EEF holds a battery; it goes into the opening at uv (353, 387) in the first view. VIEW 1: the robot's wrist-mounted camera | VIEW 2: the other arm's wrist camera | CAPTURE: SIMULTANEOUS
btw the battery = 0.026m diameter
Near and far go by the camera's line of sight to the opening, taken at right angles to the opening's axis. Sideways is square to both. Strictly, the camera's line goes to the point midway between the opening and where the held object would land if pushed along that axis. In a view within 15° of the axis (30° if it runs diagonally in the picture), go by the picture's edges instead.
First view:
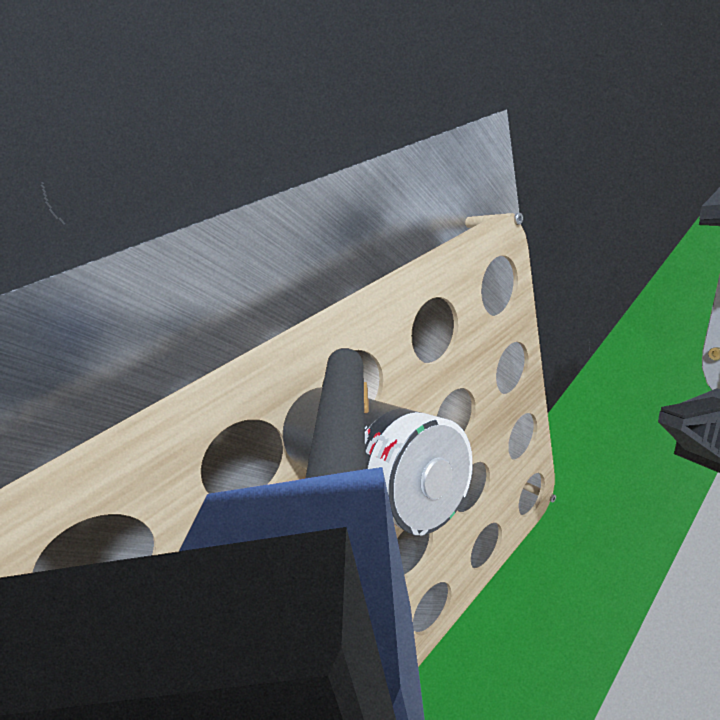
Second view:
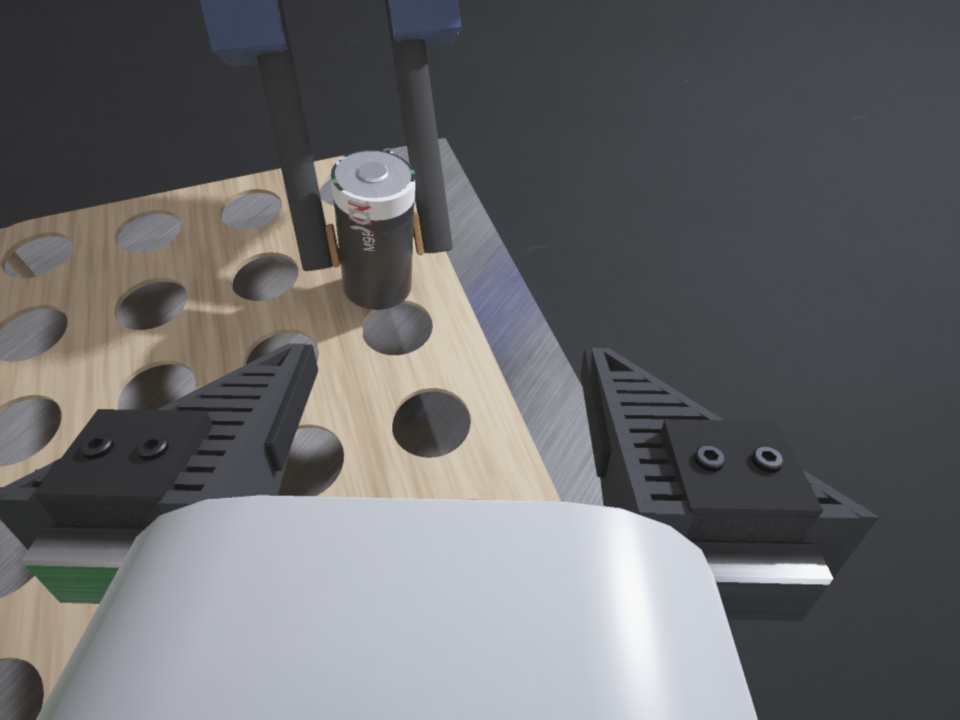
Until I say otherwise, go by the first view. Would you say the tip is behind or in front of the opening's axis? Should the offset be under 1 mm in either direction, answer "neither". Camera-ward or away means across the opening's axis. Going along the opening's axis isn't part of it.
In front
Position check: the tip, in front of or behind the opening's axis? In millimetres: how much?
In front, 9 mm
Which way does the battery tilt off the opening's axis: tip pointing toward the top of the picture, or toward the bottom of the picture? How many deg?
Down, 5°
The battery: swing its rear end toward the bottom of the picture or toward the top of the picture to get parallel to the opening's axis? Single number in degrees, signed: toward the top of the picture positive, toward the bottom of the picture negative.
-5
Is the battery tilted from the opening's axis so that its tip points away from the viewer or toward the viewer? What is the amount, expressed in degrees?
Away, 4°
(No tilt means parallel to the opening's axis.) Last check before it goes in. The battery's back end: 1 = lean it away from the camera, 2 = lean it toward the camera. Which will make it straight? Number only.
1
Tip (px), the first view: (319, 427)
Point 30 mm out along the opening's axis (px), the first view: (415, 413)
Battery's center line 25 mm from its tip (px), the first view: (366, 448)
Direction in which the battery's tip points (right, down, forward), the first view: [-0.58, -0.09, 0.81]
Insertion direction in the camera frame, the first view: [-0.60, -0.19, 0.77]
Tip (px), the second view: (377, 284)
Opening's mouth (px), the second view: (397, 326)
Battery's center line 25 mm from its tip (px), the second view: (375, 234)
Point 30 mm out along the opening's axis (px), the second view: (387, 269)
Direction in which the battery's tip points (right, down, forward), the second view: [-0.12, 0.59, 0.80]
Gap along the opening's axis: 4 mm
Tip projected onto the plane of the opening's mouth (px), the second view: (379, 292)
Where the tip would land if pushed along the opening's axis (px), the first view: (312, 423)
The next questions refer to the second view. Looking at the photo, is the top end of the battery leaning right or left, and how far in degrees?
Right, 6°
